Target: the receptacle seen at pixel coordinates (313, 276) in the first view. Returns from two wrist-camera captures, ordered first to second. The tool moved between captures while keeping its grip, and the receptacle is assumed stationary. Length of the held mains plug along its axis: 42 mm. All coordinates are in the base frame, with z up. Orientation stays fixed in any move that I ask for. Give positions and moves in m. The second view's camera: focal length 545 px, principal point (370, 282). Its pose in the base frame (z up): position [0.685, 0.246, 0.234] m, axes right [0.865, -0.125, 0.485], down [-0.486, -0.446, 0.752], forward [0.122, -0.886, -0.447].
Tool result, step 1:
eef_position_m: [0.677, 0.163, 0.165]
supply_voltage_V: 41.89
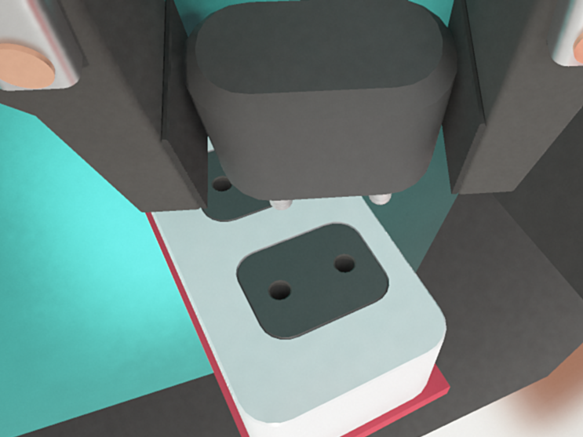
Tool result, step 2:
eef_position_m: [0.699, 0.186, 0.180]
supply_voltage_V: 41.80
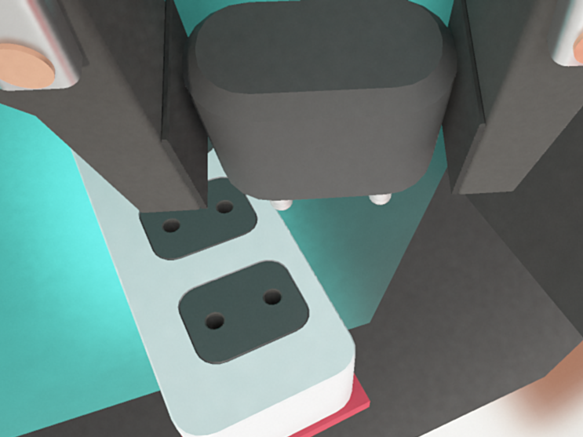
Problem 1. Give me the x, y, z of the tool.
[0.699, 0.186, 0.180]
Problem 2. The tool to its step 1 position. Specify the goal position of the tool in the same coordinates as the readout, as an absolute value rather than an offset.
[0.677, 0.163, 0.165]
